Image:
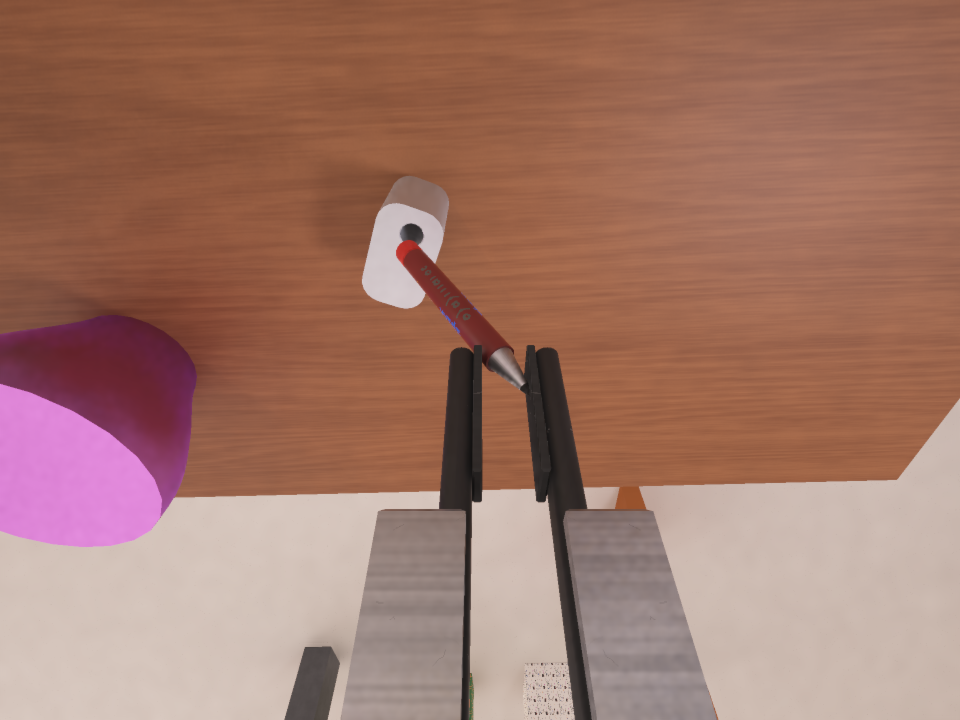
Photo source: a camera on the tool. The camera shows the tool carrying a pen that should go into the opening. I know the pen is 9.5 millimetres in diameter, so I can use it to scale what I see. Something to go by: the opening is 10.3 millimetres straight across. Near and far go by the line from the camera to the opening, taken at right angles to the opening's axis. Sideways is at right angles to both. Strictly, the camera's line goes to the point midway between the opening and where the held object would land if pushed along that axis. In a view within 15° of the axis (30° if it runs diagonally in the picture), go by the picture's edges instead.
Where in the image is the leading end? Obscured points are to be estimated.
[406, 250]

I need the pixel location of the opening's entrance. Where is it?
[411, 235]

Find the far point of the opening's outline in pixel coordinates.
[408, 245]

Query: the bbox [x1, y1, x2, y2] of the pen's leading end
[397, 241, 415, 259]

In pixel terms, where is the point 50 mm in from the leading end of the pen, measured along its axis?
[465, 319]

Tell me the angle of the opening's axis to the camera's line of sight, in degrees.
22°

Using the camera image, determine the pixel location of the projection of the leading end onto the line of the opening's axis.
[403, 261]

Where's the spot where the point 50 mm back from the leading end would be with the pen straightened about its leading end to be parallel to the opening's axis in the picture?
[384, 316]

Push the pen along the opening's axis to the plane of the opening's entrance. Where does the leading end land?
[414, 225]

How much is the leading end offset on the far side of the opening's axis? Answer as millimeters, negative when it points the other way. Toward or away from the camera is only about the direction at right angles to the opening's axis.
-4.7

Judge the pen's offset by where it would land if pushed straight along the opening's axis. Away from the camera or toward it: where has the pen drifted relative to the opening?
Toward it

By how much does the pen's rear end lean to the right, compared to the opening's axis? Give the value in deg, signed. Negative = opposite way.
29

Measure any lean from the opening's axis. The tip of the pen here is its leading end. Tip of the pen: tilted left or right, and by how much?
Left by 29°
